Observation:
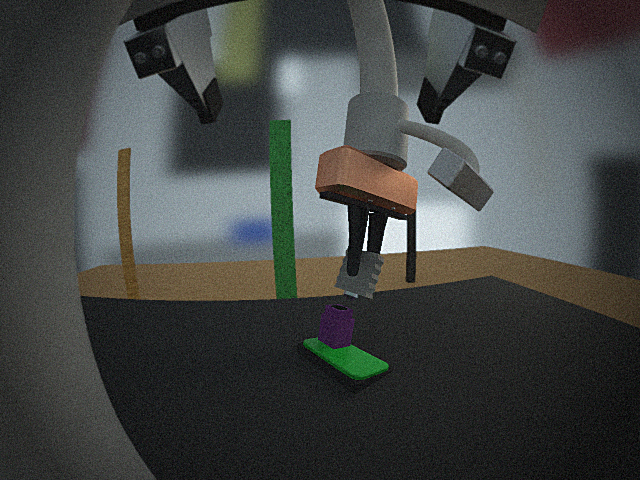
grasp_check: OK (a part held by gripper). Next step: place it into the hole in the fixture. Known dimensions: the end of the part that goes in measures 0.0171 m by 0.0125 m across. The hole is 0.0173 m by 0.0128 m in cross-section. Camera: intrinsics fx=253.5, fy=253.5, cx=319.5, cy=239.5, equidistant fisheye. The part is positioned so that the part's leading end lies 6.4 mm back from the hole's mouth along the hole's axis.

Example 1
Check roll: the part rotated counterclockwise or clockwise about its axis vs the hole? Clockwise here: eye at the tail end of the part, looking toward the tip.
Counterclockwise
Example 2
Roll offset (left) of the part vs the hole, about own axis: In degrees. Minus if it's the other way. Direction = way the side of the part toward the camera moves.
-16.0
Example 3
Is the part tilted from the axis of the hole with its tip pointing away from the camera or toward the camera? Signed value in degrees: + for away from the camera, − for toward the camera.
-10.0
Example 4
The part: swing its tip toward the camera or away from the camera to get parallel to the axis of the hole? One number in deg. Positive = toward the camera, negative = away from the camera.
-10.0
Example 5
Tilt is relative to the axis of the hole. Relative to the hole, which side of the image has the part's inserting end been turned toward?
Left
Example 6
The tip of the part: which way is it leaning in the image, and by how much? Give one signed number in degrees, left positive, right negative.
10.2°
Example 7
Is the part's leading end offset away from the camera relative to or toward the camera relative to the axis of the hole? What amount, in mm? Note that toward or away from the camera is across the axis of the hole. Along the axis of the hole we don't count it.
Hard to tell from this view: somewhere between 1 mm toward and 15 mm away. A closer look or another angle would help.
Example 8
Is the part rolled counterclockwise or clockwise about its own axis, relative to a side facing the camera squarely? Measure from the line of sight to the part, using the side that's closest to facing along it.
Clockwise
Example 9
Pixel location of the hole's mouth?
(339, 307)
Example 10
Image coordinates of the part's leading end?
(350, 300)
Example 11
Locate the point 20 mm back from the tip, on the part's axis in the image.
(356, 281)
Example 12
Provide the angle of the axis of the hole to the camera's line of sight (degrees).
76.0°
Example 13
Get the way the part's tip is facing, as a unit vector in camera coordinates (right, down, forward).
[-0.32, 0.93, -0.15]
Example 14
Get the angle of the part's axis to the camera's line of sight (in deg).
88.0°
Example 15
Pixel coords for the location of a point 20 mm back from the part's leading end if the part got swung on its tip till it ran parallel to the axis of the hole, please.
(353, 280)
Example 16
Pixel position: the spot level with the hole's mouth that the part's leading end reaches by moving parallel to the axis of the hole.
(349, 306)
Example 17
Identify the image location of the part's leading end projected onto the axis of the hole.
(340, 301)
